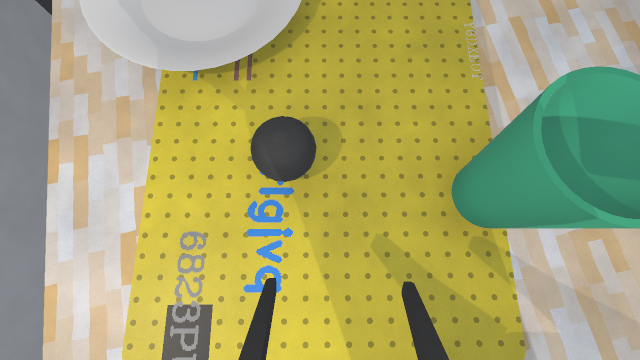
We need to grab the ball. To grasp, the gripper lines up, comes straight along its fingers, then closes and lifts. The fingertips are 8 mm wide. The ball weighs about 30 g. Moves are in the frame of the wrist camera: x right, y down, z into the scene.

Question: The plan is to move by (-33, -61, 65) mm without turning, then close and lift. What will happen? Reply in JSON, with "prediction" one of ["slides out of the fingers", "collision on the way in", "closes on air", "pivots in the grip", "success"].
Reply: {"prediction": "slides out of the fingers"}

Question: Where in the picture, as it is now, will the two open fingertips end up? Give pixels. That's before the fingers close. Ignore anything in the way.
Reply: (240, 156) and (326, 158)

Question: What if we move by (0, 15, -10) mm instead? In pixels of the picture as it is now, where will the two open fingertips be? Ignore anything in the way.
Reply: (272, 328) and (409, 331)

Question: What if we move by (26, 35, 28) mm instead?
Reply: (332, 330) and (437, 333)

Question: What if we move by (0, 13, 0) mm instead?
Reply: (276, 311) and (402, 314)
